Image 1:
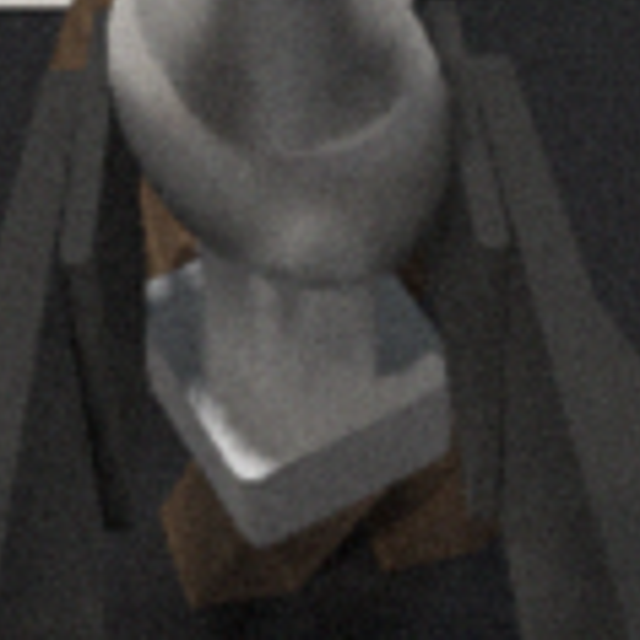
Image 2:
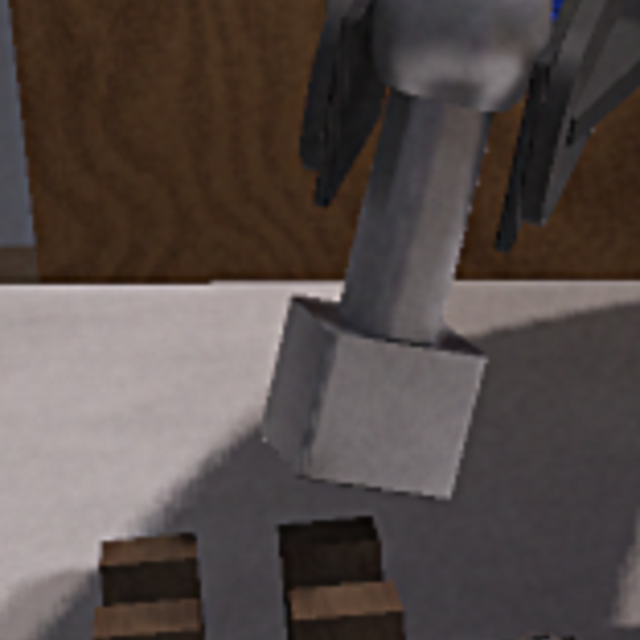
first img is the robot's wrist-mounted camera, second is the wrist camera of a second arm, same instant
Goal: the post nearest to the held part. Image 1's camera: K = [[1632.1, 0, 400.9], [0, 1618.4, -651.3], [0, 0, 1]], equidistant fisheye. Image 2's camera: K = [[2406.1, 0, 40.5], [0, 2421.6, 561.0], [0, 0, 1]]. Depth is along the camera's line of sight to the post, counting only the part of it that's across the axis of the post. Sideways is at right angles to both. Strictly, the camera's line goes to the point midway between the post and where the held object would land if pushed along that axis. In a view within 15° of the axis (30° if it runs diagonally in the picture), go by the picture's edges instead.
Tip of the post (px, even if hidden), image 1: (310, 441)
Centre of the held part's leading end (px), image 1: (298, 416)
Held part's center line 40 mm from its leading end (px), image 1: (279, 137)
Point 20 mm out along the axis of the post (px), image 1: (392, 325)
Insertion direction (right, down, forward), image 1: [-0.32, 0.86, 0.40]
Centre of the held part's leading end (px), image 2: (352, 465)
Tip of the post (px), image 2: (327, 532)
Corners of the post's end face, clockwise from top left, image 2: (277, 524), (372, 515), (380, 540), (281, 549)
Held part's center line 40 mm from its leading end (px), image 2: (449, 67)
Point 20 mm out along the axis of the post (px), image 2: (311, 336)
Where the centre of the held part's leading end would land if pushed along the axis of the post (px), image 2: (357, 528)
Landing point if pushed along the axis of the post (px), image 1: (274, 450)

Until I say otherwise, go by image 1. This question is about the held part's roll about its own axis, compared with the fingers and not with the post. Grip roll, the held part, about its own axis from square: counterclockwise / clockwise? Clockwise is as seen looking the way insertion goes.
Counterclockwise

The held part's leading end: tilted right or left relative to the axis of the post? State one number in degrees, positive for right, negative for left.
13

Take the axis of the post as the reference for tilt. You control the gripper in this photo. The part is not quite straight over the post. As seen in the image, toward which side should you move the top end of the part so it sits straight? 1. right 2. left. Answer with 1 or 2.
1

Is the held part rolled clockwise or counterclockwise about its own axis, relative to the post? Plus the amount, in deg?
Counterclockwise, 12°

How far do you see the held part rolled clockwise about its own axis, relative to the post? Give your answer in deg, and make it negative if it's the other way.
-12

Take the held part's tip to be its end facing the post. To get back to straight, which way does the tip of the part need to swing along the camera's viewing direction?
Toward the camera

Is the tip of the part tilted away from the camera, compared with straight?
Yes

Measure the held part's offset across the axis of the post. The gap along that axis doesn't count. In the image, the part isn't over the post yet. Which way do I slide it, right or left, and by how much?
Right, 1.8 mm

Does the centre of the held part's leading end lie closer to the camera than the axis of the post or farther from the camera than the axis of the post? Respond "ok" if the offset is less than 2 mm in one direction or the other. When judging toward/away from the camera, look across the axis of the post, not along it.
Closer

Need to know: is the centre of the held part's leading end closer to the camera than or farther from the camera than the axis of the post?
Closer
